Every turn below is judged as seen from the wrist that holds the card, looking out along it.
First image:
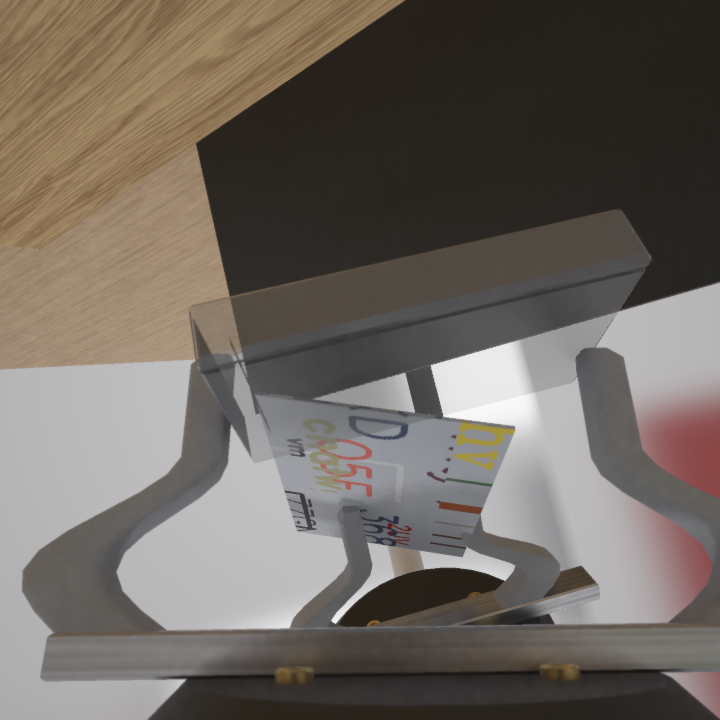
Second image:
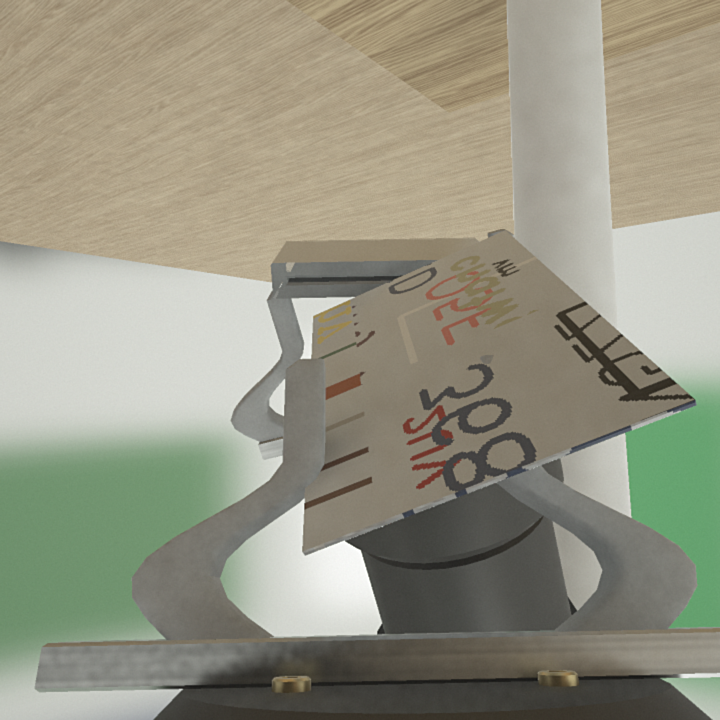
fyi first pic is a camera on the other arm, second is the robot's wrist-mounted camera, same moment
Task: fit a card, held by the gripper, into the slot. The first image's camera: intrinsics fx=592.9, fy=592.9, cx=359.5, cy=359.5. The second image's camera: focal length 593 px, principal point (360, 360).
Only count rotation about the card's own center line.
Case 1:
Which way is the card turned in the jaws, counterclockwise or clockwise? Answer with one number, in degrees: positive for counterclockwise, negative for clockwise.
23
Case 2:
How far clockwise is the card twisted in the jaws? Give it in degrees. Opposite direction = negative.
-23
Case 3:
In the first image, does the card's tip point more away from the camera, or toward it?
Toward
